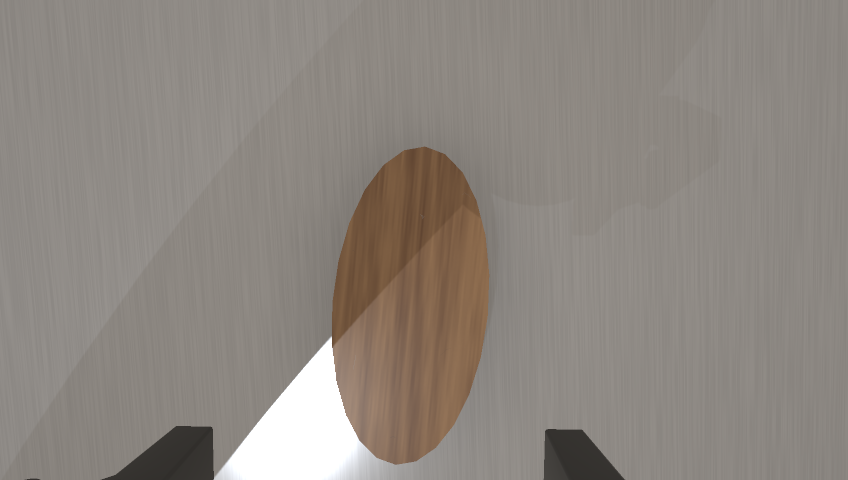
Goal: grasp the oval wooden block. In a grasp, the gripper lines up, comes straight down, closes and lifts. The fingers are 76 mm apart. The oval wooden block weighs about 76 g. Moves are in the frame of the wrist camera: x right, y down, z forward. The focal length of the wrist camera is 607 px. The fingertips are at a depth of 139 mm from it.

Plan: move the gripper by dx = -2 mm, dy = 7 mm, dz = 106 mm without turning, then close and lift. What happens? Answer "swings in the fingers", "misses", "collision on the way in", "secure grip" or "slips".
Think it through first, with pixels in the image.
Open fingertips: [299, 377] and [487, 379]
Their height above the table: 11 mm
Way in: clear.
The fingers overlap it by 11 mm from their tips.
Width at the pads: 53 mm
Once gripped, the pads press on it about 10° from head-on.
Weight: about 76 g
Center of mass: [410, 303], 31 mm horizontally from the middle of where it's gripped
The pads can hold that.
Answer: secure grip
